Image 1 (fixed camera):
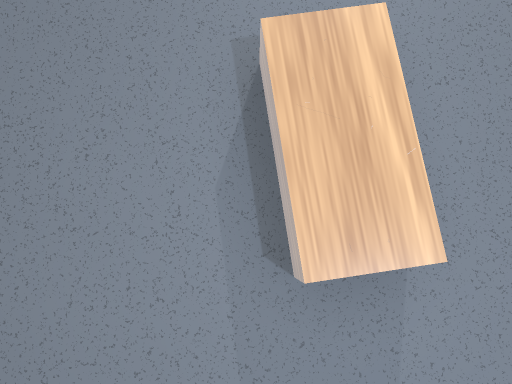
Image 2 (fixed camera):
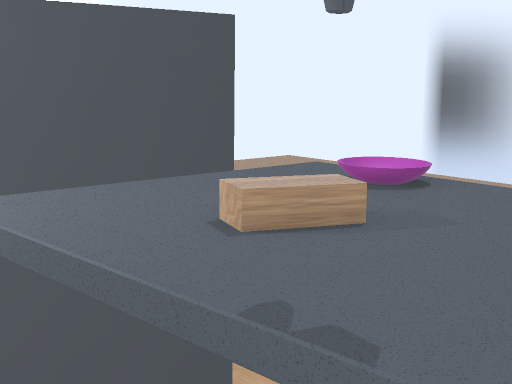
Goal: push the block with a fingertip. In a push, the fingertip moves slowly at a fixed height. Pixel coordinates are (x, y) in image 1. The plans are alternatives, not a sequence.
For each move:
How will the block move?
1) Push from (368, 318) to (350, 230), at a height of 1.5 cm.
It slides along with almost no turn.
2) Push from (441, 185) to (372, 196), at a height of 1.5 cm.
It slides, and turns clockwise by about 15° (seen from above).
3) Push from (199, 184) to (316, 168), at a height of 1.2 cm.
It slides, and turns counterclockwise by about 10° (seen from above).
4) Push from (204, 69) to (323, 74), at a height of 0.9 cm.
It slides, and turns clockwise by about 25° (seen from above).
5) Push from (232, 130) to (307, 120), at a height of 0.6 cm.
It slides, and turns clockwise by about 15° (seen from above).
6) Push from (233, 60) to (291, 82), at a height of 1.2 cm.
It slides, and turns clockwise by about 15° (seen from above).
